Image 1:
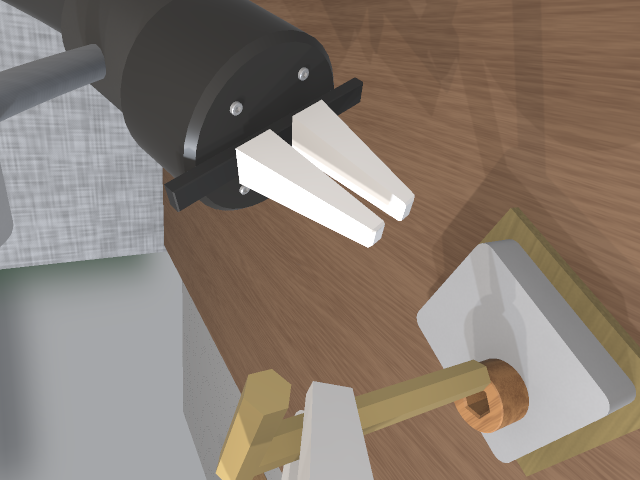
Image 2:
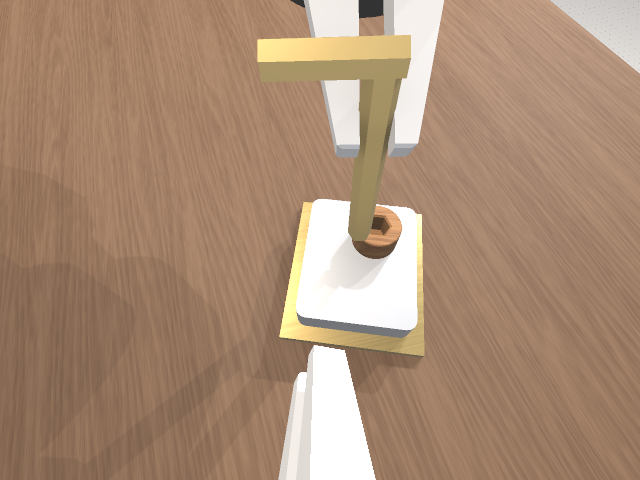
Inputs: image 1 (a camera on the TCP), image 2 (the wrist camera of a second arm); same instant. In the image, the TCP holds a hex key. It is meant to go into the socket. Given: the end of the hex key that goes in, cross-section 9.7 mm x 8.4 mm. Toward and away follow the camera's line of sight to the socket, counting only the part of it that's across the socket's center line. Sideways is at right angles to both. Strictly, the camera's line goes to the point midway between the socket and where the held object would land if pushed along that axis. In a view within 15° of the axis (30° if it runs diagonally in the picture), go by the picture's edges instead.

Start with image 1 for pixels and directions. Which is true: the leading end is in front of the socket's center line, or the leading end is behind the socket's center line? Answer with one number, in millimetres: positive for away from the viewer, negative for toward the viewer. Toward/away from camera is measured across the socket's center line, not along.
-7
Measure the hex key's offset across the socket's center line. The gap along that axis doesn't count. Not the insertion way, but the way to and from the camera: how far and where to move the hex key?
7 mm farther from the camera
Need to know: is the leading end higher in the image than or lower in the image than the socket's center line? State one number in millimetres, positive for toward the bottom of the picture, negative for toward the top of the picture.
-6
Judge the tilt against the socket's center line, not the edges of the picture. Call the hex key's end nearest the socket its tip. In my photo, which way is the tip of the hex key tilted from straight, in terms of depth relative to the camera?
Away from the camera
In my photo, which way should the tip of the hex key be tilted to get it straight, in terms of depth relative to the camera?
Toward the camera
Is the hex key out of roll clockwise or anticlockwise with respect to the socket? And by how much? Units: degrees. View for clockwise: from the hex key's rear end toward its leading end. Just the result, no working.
Anticlockwise, 7.0°
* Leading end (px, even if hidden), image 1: (479, 374)
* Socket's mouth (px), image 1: (475, 399)
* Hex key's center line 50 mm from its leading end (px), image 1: (349, 419)
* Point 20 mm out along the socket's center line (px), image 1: (428, 418)
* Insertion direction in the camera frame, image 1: [0.87, -0.10, 0.49]
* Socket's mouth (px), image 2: (378, 225)
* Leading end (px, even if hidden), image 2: (359, 232)
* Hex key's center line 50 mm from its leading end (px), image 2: (371, 150)
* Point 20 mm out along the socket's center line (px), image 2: (386, 198)
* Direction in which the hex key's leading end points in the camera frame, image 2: [0.03, 0.48, 0.88]
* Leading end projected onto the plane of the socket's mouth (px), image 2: (358, 233)
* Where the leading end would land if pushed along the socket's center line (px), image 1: (480, 374)
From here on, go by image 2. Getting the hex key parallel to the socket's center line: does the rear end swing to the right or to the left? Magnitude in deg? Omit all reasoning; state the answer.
Right, 1.8°
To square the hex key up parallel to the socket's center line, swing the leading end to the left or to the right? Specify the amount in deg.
Left, 1.8°
